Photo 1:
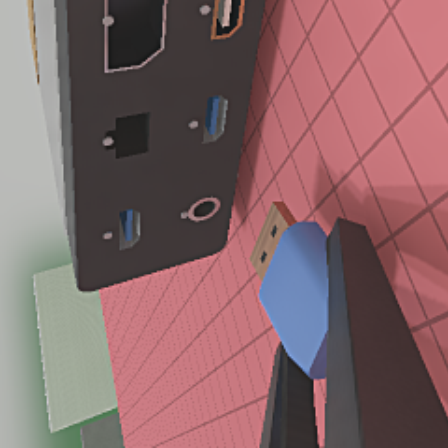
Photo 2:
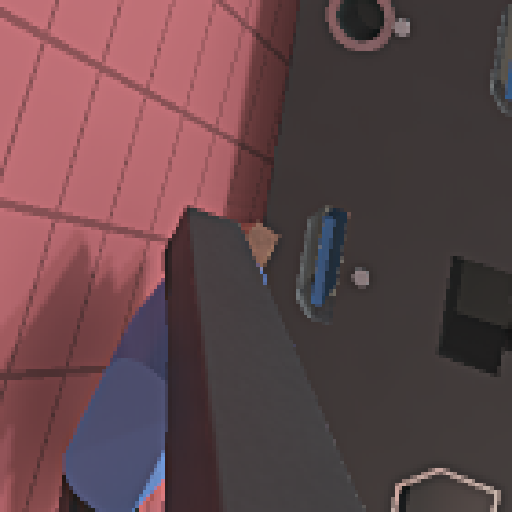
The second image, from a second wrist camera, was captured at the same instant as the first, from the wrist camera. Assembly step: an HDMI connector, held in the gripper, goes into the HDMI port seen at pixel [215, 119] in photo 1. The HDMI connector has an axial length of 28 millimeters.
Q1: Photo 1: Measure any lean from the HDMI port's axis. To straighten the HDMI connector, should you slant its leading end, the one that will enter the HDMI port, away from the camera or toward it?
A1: toward
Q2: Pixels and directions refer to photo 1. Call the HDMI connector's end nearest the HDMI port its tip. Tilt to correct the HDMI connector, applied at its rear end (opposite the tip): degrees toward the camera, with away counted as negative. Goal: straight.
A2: -10°
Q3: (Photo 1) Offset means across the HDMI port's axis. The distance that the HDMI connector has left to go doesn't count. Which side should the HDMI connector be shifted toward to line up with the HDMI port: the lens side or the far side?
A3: the lens side
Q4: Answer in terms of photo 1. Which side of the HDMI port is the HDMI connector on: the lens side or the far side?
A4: the far side
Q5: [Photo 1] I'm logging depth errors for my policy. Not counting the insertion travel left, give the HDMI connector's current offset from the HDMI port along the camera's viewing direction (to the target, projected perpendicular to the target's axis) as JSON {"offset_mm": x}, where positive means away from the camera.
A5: {"offset_mm": 7.3}
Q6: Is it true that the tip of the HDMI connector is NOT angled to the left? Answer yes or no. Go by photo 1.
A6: no
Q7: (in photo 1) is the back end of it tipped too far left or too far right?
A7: right
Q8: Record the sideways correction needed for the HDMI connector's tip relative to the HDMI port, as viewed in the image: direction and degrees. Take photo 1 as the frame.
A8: Right, 5°
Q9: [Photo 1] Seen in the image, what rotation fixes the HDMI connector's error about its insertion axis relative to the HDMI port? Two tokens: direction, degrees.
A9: anticlockwise 19
